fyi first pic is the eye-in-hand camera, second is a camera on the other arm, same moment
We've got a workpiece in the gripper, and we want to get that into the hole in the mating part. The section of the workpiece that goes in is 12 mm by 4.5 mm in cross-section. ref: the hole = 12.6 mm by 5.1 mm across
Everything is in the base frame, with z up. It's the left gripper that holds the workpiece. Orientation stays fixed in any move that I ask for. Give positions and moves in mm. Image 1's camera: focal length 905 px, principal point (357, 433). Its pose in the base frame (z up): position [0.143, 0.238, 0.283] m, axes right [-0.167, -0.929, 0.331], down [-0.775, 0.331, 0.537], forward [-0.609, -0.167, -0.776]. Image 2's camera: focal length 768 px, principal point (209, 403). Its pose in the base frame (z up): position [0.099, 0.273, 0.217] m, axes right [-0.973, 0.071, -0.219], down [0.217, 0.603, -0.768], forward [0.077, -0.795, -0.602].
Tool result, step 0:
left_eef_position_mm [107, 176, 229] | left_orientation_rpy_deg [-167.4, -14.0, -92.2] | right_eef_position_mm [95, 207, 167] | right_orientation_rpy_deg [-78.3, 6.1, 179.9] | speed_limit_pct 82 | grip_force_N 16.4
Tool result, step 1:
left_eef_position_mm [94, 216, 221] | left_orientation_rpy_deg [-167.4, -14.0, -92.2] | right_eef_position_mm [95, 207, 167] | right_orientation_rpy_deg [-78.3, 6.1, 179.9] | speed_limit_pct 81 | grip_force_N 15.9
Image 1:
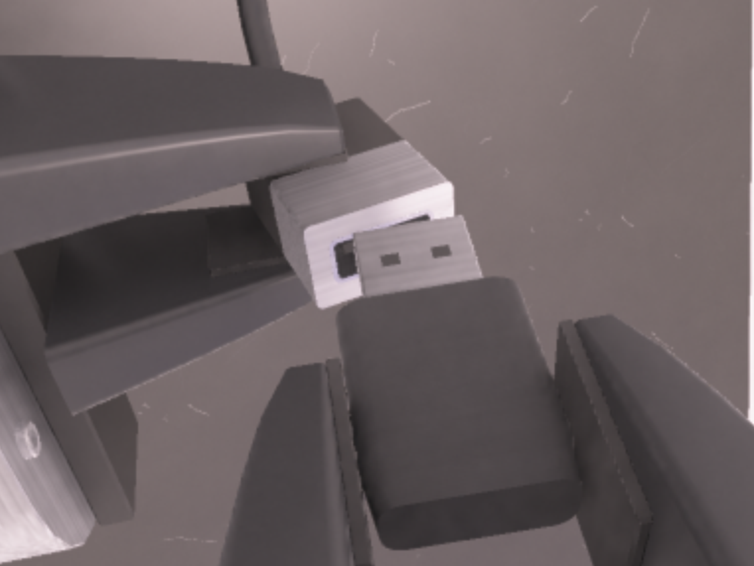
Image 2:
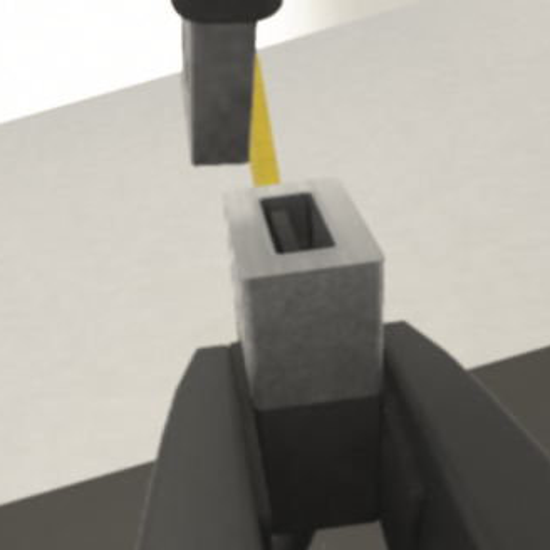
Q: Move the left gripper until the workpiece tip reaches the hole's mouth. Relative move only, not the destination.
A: [-5, 0, -10]

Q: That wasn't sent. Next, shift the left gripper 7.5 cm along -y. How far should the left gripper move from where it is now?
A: [0, -75, 0]
